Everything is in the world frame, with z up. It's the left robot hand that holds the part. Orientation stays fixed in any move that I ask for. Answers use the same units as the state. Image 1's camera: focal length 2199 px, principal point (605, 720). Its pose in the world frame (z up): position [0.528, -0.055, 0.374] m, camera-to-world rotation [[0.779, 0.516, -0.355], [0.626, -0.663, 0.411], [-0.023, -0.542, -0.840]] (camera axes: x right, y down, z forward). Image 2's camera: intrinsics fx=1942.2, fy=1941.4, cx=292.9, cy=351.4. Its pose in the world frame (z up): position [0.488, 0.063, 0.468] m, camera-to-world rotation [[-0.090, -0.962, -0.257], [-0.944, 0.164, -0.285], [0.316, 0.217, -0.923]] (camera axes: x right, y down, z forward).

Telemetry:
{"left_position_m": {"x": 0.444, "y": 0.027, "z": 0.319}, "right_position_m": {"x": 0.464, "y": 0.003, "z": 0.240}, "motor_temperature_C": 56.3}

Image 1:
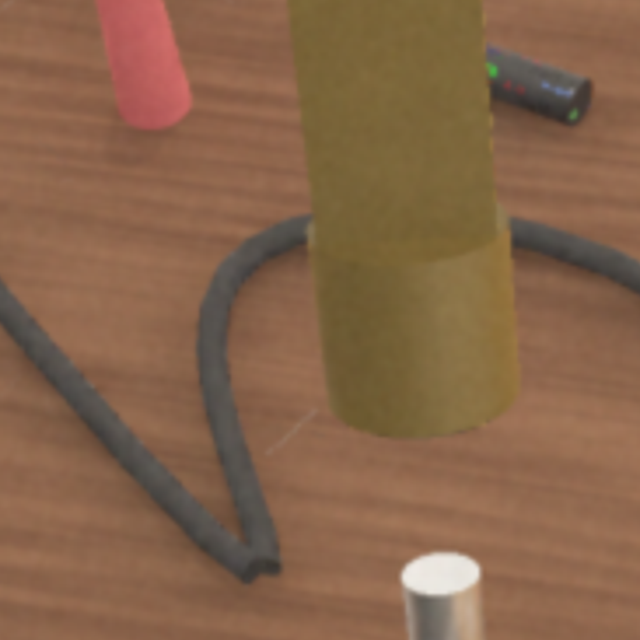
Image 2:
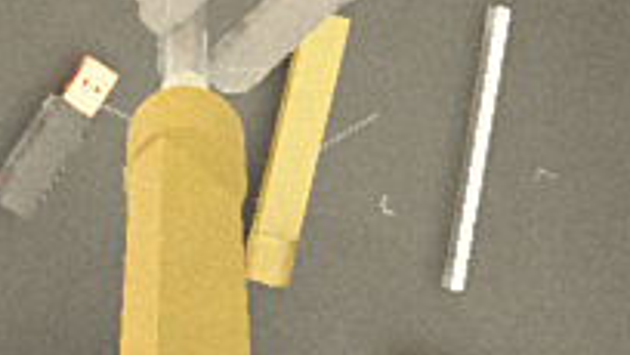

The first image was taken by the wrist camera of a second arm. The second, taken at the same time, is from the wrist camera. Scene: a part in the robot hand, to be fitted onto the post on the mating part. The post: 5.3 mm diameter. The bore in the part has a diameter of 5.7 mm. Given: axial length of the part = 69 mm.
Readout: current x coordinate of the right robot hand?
0.464 m
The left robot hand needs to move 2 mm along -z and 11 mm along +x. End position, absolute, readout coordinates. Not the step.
{"x": 0.455, "y": 0.027, "z": 0.317}
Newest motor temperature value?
56.3 C
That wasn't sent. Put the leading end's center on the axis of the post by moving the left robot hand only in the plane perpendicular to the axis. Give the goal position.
{"x": 0.444, "y": 0.027, "z": 0.319}
